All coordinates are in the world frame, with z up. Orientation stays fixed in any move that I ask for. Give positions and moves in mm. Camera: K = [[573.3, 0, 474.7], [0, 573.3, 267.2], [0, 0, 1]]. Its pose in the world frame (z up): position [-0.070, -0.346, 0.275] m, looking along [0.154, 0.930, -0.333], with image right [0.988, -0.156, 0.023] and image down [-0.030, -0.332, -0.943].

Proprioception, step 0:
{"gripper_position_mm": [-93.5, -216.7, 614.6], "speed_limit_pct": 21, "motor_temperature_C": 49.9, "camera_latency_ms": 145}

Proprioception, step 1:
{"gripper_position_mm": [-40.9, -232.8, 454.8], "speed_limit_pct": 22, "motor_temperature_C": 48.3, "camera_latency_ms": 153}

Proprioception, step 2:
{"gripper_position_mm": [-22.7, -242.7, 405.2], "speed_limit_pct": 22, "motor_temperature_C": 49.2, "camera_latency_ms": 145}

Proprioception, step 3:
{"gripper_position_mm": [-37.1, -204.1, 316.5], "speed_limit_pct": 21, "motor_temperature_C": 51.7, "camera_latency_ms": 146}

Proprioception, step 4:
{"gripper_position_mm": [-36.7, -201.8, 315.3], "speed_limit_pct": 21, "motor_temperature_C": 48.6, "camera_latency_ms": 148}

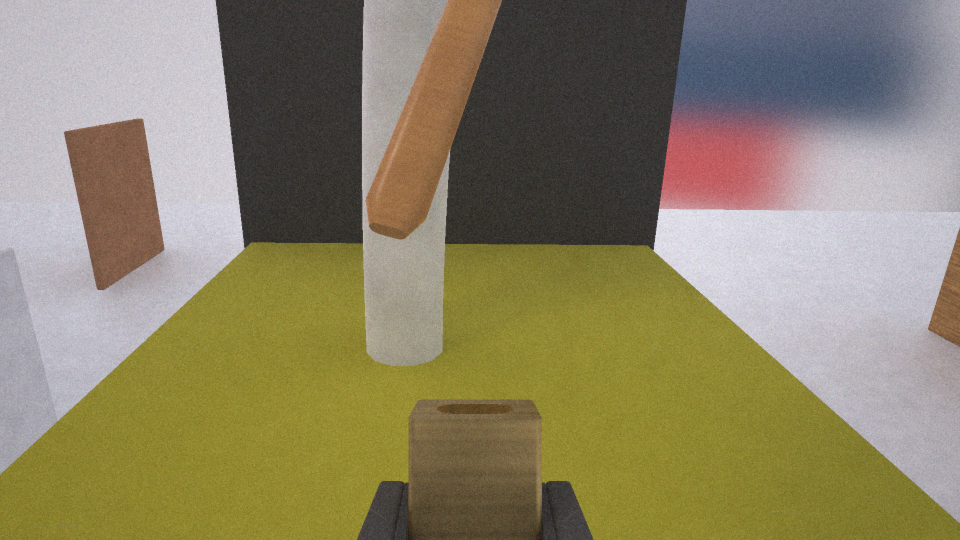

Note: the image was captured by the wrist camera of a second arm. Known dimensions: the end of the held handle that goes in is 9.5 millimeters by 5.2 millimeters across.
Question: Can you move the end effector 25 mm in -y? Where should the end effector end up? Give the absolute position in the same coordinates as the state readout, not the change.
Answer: [-36.7, -226.8, 315.3]
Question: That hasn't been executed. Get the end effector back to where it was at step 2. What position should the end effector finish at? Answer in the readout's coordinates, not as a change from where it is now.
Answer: [-22.7, -242.7, 405.2]
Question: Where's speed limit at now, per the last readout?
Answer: 21%
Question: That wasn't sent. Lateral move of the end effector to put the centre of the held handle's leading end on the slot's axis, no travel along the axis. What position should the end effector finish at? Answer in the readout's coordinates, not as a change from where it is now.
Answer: [-23.6, -201.7, 314.8]
